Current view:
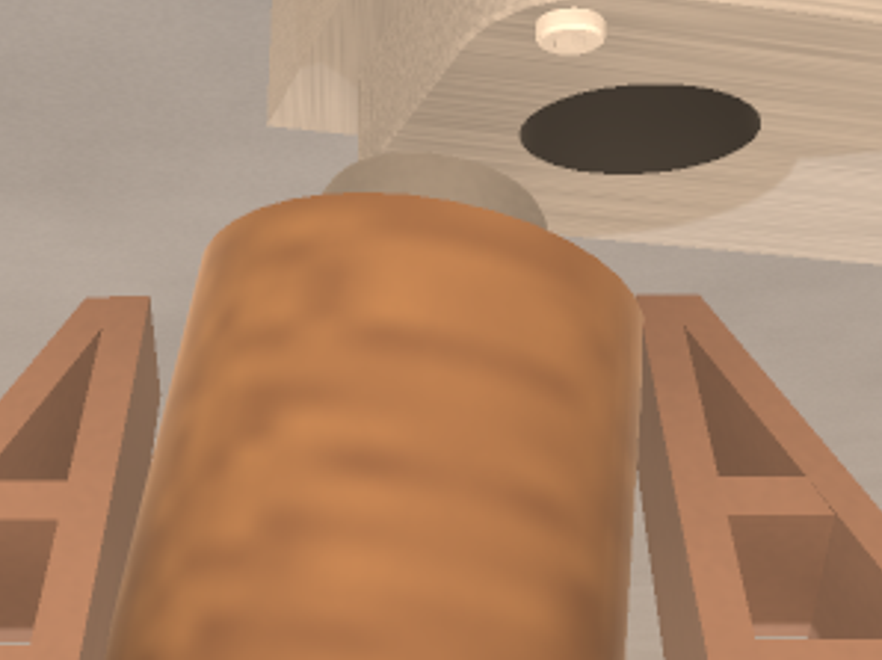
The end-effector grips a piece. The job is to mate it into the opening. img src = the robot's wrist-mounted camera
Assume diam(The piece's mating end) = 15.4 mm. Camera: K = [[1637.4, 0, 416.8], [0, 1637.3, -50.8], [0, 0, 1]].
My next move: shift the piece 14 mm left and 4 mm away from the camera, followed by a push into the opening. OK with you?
Not yet. That move goes the wrong way. Swing the piece's tail end 8 deg right and 11 deg away from the camera, pivoting on its tip. Move the piece 14 mm right and 4 mm away from the camera. Then guide it straight in.
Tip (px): (434, 211)
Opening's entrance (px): (639, 132)
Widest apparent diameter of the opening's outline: 241 px
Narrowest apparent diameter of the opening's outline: 89 px
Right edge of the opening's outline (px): (760, 127)
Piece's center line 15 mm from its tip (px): (402, 423)
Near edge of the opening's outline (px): (644, 84)
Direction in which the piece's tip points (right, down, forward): [0.14, -0.77, 0.62]
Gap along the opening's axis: 7 mm
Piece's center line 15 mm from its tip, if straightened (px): (437, 439)
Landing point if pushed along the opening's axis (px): (433, 117)
